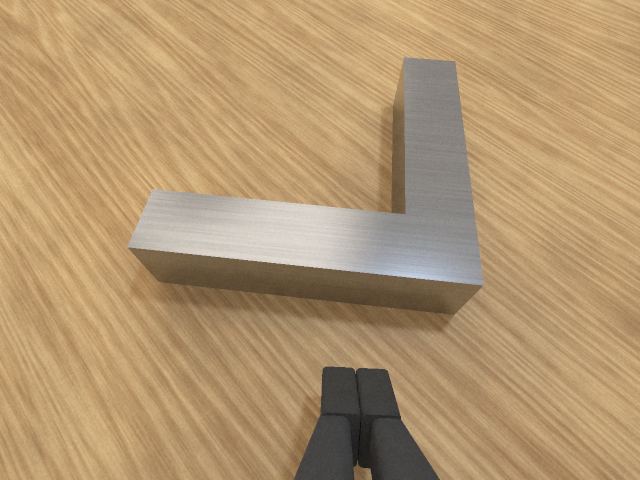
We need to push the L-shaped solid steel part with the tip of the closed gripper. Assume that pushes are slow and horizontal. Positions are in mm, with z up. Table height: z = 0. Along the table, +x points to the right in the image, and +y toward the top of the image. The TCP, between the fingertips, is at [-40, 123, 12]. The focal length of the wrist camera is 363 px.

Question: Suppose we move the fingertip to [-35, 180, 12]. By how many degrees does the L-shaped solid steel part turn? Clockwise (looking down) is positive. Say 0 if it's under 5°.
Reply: 0

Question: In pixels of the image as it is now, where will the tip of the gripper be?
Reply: [361, 216]

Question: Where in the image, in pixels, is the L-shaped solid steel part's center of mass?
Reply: [364, 203]

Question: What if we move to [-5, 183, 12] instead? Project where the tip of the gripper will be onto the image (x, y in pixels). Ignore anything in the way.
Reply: [446, 210]

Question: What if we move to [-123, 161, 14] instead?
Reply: [87, 262]

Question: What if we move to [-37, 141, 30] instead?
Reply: [369, 304]
